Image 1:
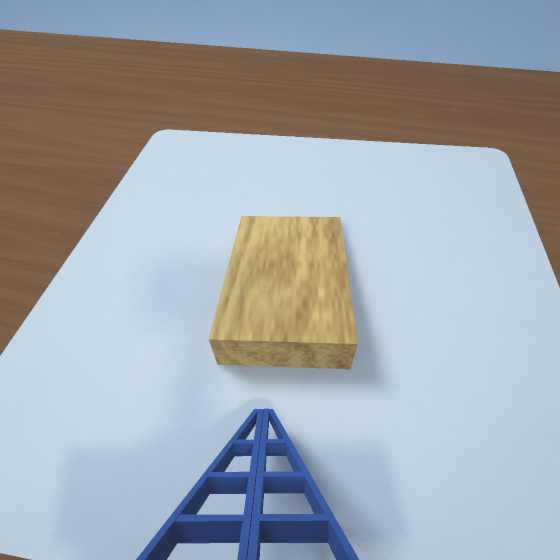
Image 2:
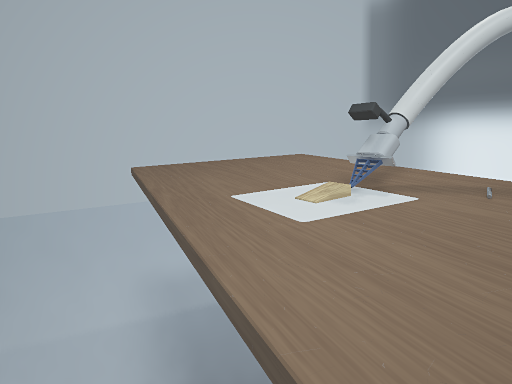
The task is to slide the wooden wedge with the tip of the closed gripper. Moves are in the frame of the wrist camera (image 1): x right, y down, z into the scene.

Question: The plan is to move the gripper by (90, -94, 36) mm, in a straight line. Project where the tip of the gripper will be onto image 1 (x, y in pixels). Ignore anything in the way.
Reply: (461, 182)

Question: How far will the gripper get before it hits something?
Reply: About 31 mm
